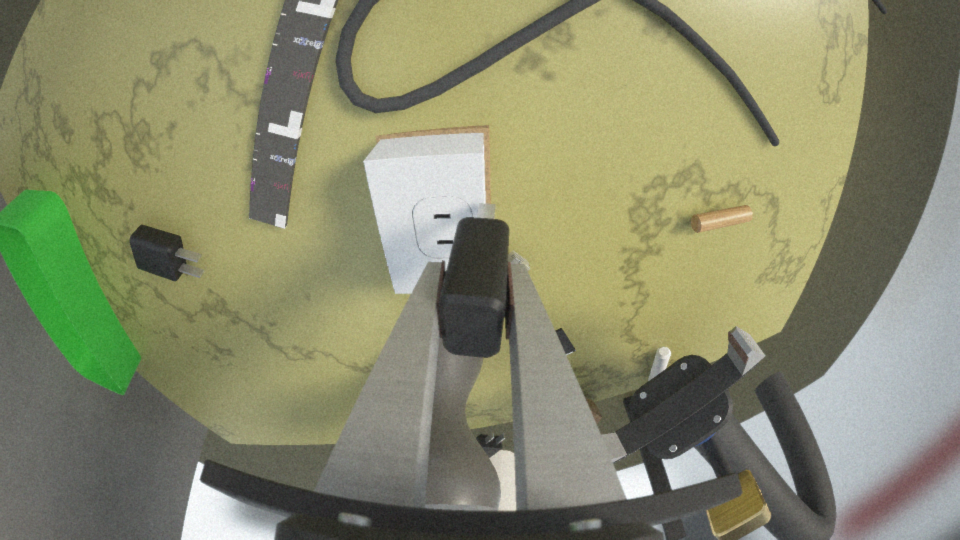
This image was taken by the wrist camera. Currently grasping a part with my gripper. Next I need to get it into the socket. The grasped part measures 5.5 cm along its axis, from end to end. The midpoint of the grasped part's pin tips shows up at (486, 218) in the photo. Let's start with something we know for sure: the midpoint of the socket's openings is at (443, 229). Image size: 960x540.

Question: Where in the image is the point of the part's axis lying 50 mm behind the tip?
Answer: (472, 318)
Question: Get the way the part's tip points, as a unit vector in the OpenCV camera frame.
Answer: [0.10, -0.69, 0.72]
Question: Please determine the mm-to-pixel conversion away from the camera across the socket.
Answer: 2.0
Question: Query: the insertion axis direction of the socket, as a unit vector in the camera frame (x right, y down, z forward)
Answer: [0.01, -0.64, 0.77]
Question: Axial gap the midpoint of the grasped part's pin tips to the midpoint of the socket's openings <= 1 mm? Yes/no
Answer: Yes
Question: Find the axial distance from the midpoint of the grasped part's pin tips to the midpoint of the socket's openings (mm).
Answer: 0.8 mm
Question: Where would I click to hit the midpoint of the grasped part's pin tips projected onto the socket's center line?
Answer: (443, 230)
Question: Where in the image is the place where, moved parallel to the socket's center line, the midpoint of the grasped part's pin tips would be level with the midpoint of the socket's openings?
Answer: (486, 216)
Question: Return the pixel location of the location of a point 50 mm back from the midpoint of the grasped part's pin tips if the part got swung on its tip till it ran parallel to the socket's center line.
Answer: (487, 311)
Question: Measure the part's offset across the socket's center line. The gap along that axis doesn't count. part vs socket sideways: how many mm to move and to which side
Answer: 17.0 mm, left
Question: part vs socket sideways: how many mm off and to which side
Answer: 17.0 mm, right
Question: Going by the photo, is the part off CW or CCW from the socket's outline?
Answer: It's off 4° CW.
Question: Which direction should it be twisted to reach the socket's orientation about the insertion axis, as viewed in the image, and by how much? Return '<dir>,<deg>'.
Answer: counterclockwise,4
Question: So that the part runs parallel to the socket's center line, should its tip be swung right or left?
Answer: Left
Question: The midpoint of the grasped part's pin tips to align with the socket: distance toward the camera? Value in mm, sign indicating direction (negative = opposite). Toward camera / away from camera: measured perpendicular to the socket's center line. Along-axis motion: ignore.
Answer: -7.7
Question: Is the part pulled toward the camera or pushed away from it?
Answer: pulled
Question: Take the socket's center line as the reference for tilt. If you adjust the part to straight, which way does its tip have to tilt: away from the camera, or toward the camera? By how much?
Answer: Away from the camera, 4 degrees
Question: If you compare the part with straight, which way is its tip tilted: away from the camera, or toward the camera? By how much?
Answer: Toward the camera, 4 degrees
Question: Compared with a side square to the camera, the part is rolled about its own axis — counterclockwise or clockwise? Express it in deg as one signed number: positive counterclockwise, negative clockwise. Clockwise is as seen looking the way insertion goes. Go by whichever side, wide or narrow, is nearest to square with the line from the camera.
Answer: 4
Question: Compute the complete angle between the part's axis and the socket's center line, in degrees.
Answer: 6°
